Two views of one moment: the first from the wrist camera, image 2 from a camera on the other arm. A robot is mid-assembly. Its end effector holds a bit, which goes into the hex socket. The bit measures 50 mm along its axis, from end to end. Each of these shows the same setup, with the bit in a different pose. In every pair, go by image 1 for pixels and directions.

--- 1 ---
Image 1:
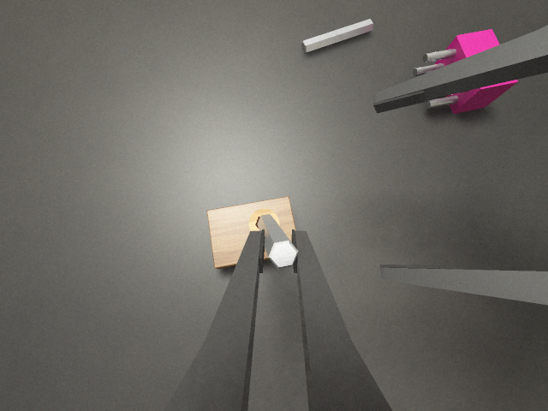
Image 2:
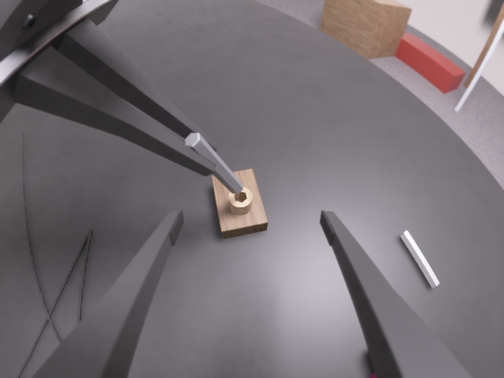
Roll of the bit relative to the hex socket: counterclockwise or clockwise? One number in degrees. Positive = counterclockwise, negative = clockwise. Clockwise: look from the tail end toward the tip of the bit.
0
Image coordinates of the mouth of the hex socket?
(264,223)
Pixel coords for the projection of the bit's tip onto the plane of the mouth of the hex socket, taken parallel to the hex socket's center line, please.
(266,226)

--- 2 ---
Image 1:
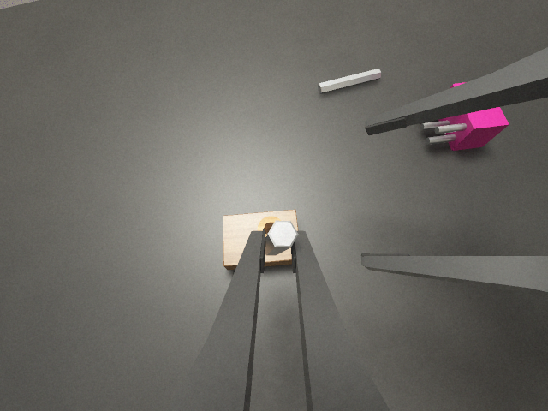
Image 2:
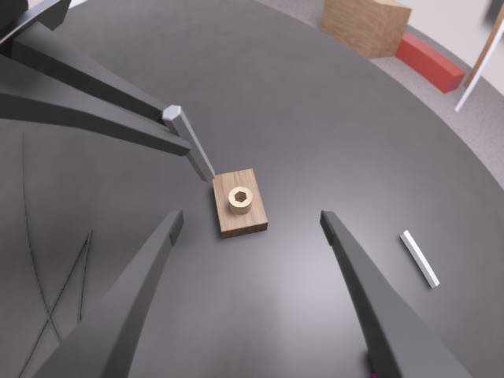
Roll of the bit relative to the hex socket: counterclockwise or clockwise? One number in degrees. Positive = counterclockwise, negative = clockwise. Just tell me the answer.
-5
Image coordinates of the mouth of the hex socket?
(270,228)
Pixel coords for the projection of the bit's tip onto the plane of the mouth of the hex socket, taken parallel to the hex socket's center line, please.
(272,258)
